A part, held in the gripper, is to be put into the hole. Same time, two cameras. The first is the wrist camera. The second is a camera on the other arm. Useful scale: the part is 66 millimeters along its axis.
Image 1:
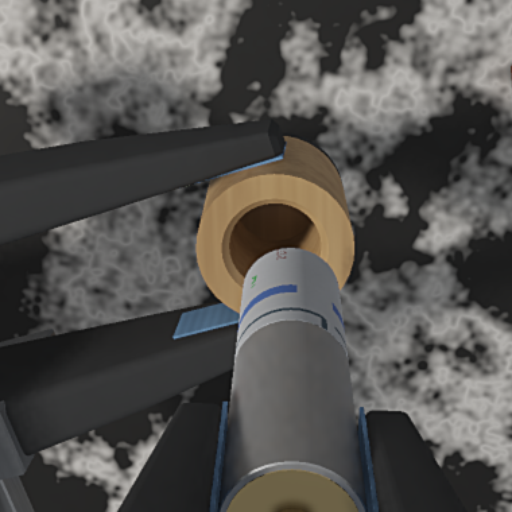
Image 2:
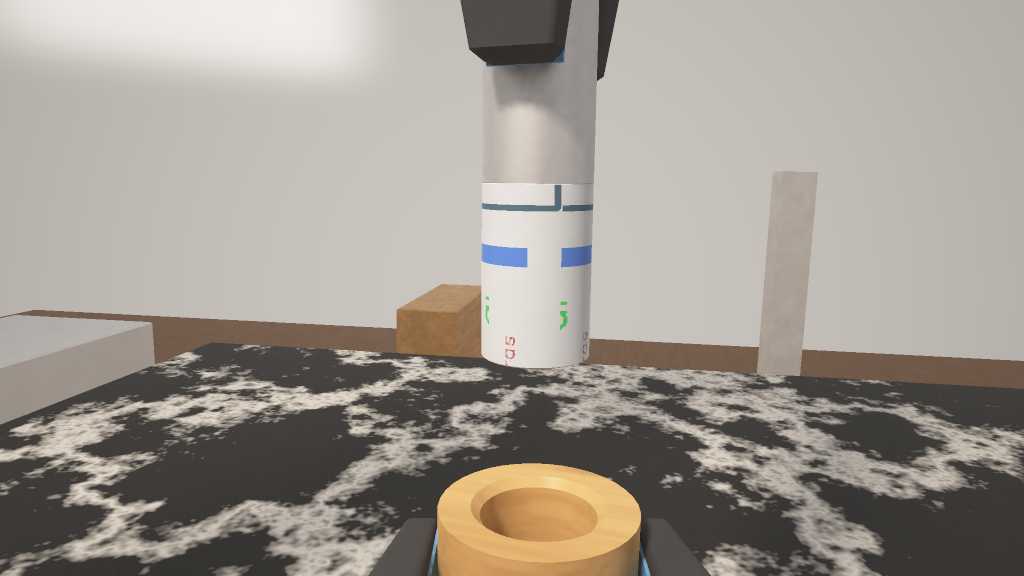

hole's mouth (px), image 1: (275,249)
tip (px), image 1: (290,292)
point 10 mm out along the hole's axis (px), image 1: (274,268)
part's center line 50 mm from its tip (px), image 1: (292,453)
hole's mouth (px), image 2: (538,505)
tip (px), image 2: (535,355)
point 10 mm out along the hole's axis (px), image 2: (540,450)
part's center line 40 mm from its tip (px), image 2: (538,114)
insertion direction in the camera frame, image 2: [-0.02, 0.99, 0.16]
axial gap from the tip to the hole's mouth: 25.5 mm
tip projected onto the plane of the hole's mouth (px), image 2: (531,495)
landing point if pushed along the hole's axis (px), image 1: (289,240)

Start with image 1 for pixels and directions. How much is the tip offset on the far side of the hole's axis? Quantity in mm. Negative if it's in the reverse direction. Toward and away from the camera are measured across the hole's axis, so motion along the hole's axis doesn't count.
-2.2

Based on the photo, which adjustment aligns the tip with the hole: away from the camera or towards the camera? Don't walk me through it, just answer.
away

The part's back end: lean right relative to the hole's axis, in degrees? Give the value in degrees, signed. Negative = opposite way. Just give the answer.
-1

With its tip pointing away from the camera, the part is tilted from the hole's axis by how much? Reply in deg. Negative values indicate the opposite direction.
0

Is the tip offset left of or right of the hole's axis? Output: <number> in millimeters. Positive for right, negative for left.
3.1

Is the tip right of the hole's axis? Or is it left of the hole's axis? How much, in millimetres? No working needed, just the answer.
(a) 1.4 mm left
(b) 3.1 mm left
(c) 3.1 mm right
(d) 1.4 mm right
c
